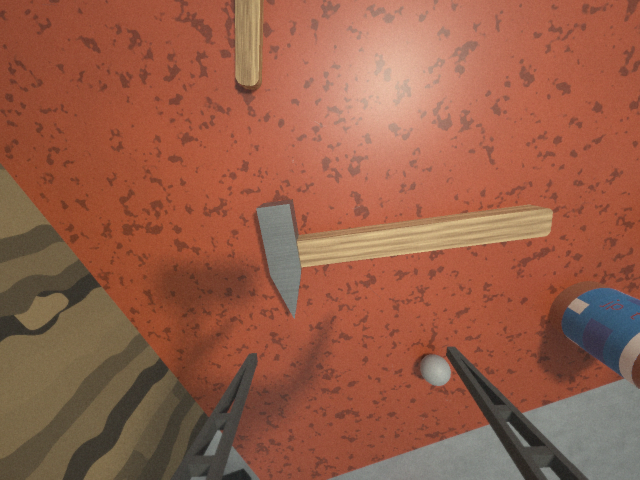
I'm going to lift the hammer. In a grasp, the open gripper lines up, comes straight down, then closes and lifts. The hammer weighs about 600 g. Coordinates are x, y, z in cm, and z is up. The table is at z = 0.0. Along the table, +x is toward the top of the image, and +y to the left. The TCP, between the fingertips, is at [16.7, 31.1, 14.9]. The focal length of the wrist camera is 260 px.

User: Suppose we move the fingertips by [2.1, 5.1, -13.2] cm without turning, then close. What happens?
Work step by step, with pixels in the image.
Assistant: Open fingertips: [233, 231] and [324, 227]
Their height above the table: 1.7 cm
Way in: clear.
The fingers overlap it by 1.1 cm from their tips.
Width at the pads: 2.8 cm
Once gripped, the pads press on it about 5° from head-on.
Weight: about 600 g
Center of mass: [300, 248], 2.5 cm horizontally from the middle of where it's gripped
The pads can hold that.
Answer: It's held firmly, and lifts cleanly.
